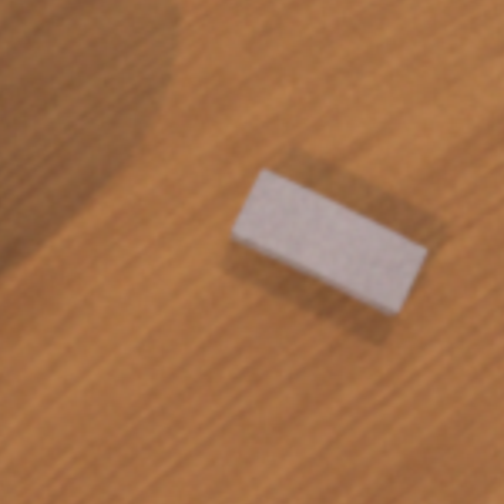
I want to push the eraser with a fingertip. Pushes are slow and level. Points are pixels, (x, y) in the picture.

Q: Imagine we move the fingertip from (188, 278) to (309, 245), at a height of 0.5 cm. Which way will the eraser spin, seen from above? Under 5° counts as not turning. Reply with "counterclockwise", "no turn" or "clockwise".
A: clockwise
